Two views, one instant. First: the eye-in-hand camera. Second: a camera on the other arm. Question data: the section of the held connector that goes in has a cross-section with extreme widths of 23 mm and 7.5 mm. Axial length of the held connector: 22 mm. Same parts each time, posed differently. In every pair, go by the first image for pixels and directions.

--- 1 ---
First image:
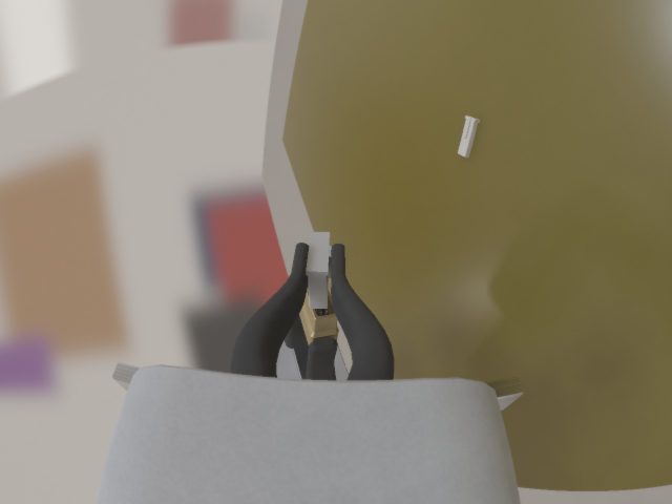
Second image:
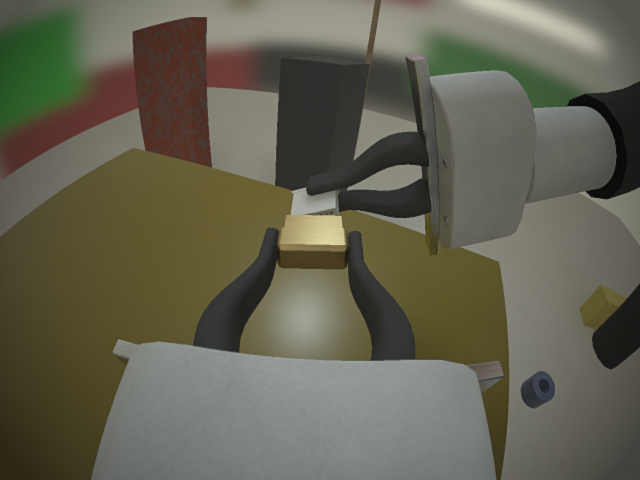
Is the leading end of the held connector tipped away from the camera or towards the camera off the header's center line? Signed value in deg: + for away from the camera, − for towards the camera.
2

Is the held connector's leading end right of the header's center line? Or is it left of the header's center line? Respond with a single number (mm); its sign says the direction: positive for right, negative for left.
0.0

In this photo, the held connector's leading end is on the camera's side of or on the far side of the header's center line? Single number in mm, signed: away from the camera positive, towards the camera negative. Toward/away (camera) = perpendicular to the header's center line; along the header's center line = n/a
-0.1

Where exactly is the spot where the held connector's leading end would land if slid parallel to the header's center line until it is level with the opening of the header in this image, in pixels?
(319, 295)

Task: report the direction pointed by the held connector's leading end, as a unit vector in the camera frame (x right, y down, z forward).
[-0.02, 0.77, 0.64]

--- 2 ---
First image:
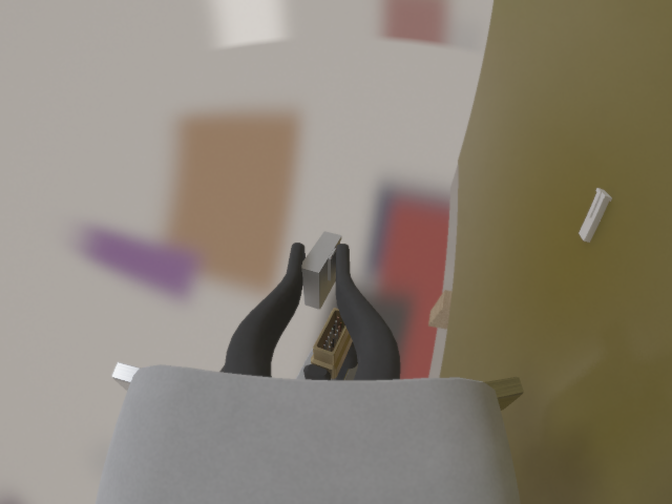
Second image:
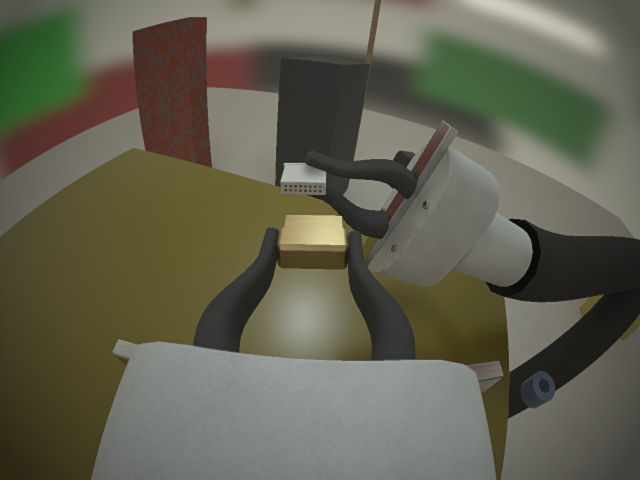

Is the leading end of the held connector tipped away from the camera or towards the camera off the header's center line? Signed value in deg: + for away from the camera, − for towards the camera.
0

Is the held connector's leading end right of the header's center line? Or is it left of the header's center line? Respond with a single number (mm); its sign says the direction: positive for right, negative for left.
-5.4

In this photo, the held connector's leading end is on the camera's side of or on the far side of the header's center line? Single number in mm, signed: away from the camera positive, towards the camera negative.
8.9

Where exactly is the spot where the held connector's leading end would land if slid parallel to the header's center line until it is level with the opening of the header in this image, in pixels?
(322, 315)

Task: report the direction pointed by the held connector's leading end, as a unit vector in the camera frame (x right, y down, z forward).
[-0.02, 0.77, 0.64]

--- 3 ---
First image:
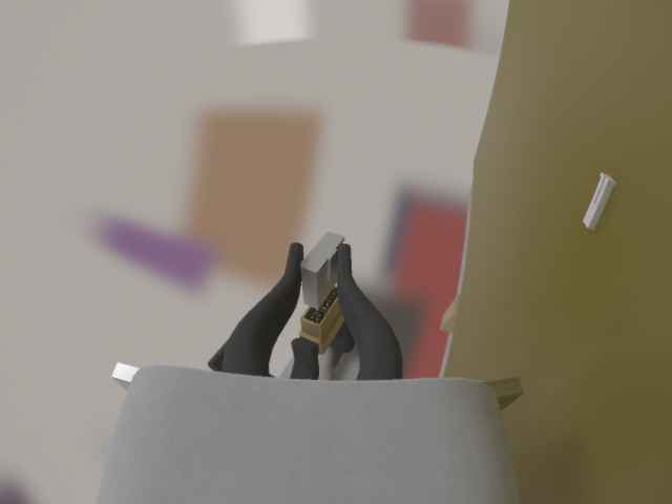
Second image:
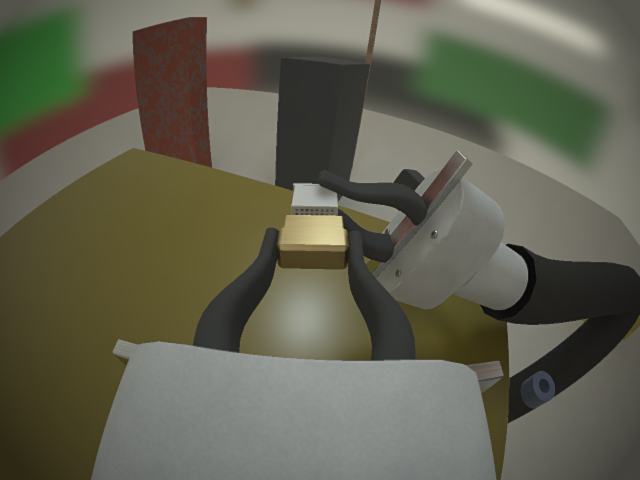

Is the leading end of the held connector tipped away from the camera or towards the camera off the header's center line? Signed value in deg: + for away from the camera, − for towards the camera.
0

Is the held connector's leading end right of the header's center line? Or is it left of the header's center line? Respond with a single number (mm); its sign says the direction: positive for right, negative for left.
0.0

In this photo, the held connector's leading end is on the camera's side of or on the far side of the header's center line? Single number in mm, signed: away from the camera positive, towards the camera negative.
0.0

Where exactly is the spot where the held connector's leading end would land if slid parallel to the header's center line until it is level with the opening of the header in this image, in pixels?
(323, 303)

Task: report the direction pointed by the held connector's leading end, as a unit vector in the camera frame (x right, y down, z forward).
[-0.02, 0.77, 0.64]

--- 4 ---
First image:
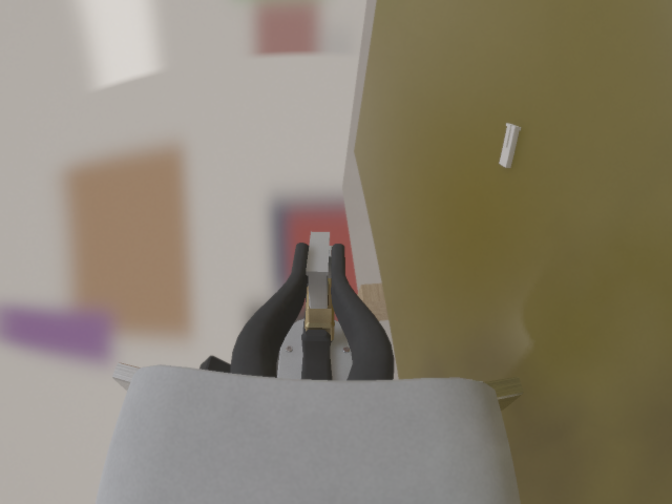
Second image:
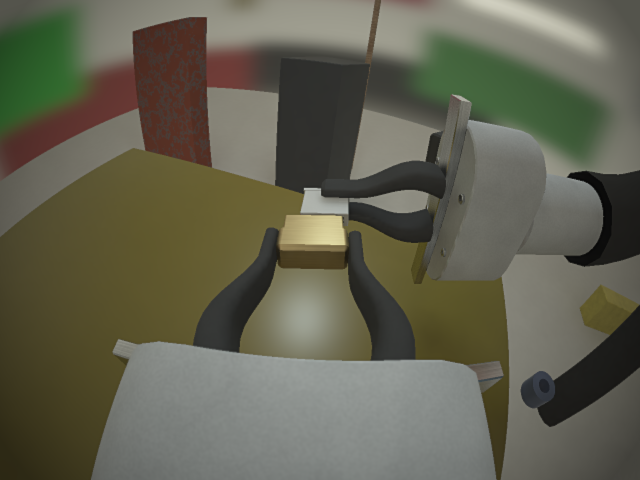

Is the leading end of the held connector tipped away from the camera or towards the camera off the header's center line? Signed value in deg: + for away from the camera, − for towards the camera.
4

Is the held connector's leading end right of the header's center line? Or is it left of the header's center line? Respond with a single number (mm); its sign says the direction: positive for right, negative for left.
-0.3

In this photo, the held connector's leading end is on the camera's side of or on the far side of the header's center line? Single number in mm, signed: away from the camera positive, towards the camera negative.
-4.8

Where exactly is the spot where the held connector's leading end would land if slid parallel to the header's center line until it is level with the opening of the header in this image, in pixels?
(319, 294)

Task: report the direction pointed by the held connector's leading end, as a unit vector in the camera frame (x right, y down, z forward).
[-0.02, 0.77, 0.64]

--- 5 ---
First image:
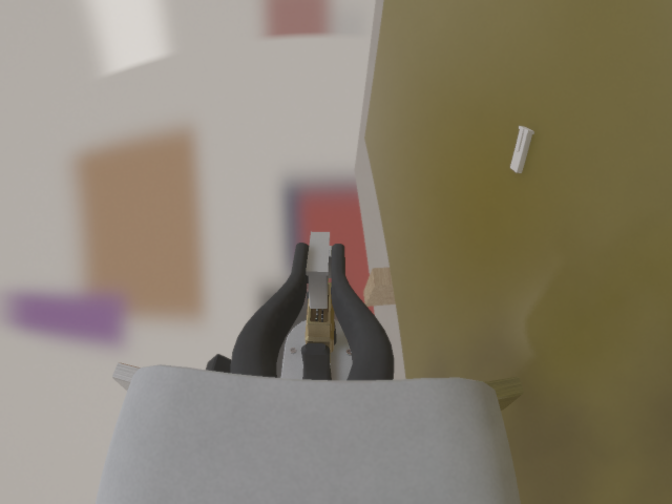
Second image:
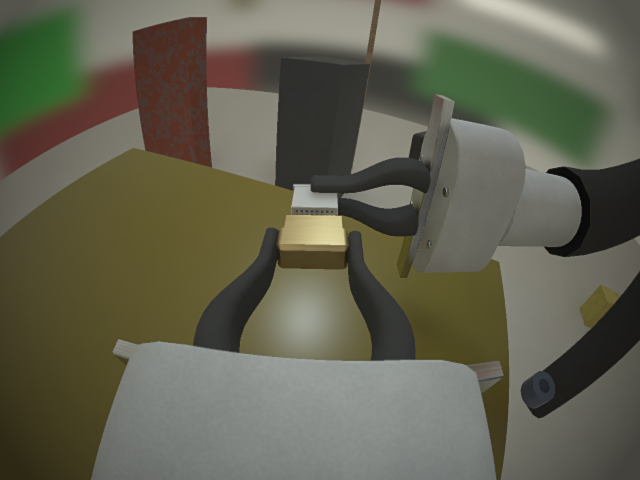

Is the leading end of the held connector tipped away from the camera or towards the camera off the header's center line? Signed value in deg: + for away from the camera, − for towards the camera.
0

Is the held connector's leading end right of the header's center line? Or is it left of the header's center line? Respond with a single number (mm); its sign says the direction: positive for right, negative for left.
0.0

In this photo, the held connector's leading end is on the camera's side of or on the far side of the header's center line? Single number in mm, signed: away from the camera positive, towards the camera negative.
0.0

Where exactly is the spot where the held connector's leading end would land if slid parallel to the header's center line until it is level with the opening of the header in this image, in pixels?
(320, 301)

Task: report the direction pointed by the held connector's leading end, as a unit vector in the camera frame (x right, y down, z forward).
[-0.02, 0.77, 0.64]
